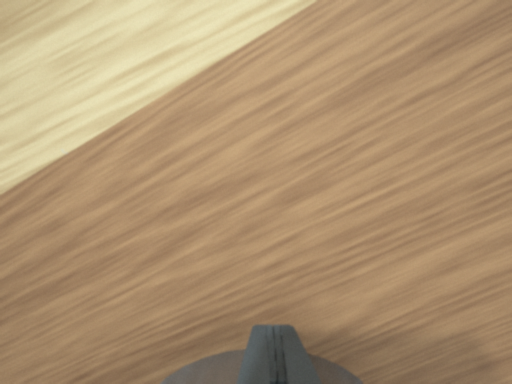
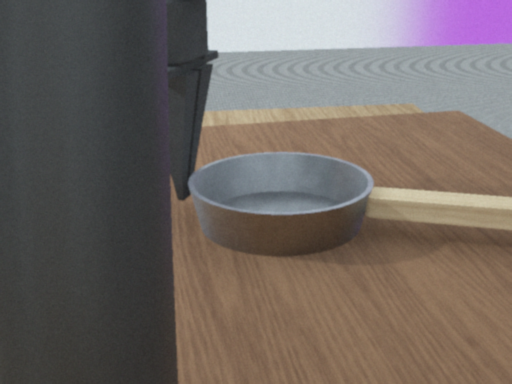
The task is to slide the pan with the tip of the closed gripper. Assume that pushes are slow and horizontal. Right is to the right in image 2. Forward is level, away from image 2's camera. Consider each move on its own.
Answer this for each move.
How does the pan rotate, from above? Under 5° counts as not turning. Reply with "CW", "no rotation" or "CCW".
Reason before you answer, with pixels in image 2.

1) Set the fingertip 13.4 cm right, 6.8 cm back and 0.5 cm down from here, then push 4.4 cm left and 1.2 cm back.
Center of mass: (293, 209)
Path: (379, 239) to (312, 247)
Looking along the push, its line passes 5.2 cm left of the center of mass.
Pushing on the left turns it clockwise.
Answer: CW

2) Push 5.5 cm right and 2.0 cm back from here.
Center of mass: (293, 209)
Path: (184, 197) to (258, 206)
Looking along the push, its line passes 0.1 cm left of the center of mass.
That leaves almost no lever to turn it.
Answer: no rotation

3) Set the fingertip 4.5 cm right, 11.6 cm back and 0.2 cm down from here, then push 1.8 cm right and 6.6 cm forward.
Center of mass: (293, 209)
Path: (242, 269) to (270, 225)
Looking along the push, its line passes 1.1 cm left of the center of mass.
Pushing on the left turns it clockwise.
Answer: CW

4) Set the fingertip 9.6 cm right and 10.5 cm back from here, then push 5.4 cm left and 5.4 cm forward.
Center of mass: (293, 209)
Path: (327, 257) to (240, 224)
Looking along the push, its line passes 4.2 cm left of the center of mass.
Pushing on the left turns it clockwise.
Answer: CW
